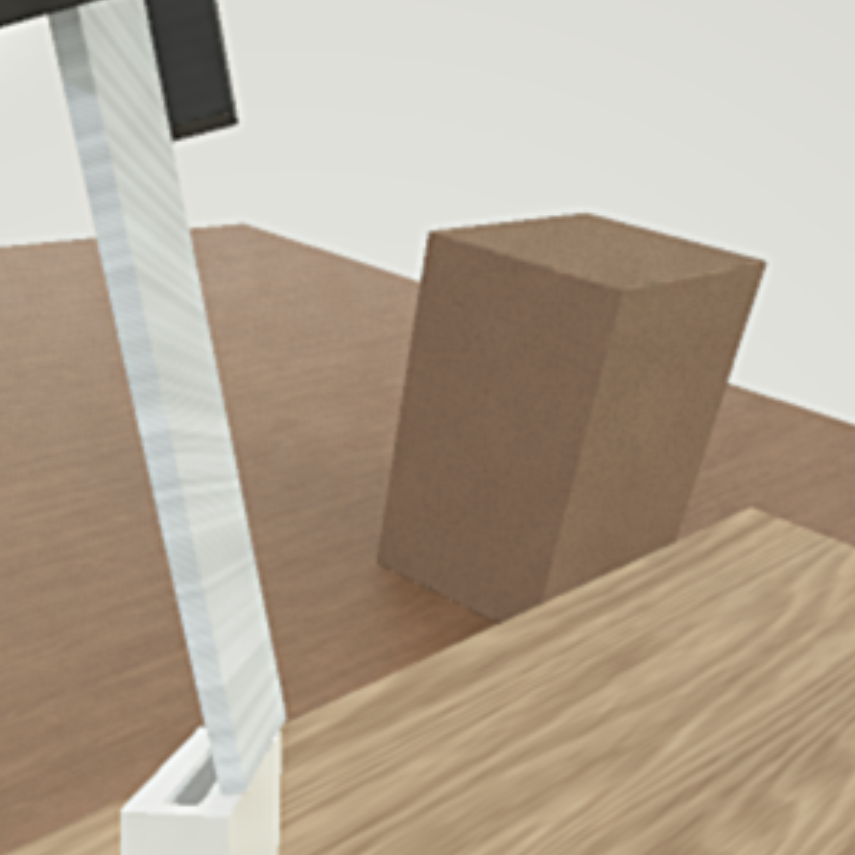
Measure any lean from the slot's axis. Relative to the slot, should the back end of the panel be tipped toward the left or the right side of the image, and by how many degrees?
Toward the right side, 12 degrees

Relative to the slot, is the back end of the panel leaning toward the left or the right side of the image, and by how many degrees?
Toward the left side, 12 degrees

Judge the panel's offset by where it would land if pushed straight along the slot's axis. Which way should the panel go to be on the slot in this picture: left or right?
left
